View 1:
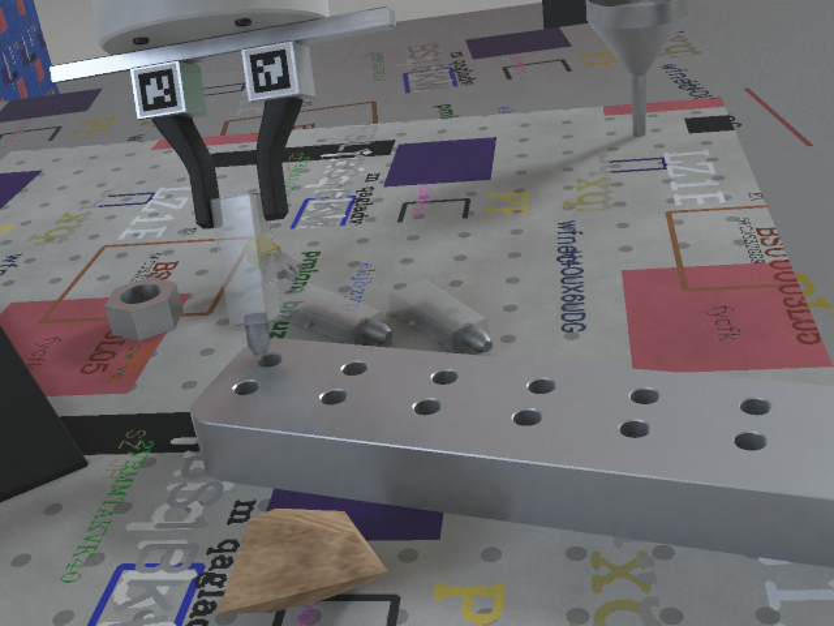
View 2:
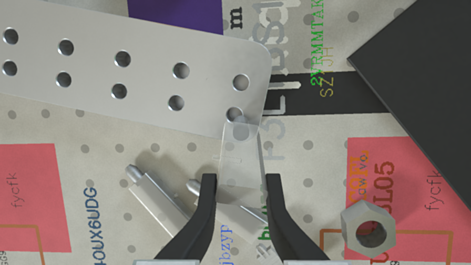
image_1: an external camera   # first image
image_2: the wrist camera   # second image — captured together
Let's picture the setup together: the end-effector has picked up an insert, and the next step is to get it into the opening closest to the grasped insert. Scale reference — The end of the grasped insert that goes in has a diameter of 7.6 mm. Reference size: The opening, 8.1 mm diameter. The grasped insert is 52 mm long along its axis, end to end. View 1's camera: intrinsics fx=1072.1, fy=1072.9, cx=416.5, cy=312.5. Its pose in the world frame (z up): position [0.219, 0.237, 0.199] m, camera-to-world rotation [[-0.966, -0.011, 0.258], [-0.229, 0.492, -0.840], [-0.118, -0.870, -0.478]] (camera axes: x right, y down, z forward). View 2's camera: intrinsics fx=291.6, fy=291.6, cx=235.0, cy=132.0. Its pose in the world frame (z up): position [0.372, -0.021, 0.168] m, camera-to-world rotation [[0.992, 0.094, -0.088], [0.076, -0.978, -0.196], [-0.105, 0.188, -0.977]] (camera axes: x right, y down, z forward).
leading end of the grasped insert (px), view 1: [260, 354]
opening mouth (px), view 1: [269, 360]
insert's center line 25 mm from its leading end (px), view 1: [249, 279]
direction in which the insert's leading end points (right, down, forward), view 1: [0.13, 0.99, 0.09]
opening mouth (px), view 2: [234, 115]
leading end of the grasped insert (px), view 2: [240, 119]
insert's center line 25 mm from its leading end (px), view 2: [241, 149]
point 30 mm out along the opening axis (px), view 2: [226, 124]
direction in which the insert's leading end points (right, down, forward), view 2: [0.01, -0.56, 0.83]
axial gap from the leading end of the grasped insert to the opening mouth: 1.3 mm
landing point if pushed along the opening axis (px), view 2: [241, 118]
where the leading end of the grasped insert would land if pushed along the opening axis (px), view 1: [261, 357]
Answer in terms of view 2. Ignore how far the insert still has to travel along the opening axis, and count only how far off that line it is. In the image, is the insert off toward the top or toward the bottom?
Bottom
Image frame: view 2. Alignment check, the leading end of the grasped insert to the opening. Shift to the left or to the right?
left
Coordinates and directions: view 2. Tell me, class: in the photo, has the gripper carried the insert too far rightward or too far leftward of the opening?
It has carried it too far rightward.
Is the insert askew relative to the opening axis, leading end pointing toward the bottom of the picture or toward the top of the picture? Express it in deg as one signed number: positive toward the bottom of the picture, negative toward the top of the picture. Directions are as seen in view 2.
-23.0
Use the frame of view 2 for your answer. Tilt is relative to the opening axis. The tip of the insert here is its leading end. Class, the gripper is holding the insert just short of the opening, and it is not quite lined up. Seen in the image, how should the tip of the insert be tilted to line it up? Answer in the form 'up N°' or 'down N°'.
down 23.0°
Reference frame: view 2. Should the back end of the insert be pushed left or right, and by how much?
Left, 4.7°
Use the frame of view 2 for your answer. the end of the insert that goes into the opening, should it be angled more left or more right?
right
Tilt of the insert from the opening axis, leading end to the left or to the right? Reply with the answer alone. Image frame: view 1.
left
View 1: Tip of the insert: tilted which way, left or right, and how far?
4.1° to the left
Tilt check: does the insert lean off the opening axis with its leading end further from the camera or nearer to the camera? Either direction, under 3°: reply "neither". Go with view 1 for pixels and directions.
nearer
